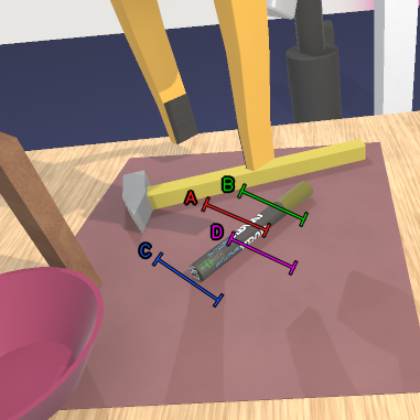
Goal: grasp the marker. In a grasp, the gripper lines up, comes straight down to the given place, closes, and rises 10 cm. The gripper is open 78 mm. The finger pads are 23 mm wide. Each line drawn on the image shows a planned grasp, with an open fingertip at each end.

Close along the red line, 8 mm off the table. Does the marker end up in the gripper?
Yes.
